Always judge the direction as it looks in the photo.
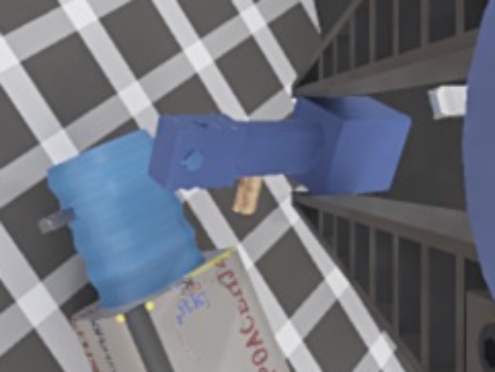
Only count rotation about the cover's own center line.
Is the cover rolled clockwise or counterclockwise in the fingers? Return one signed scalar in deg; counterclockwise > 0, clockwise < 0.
-23.5
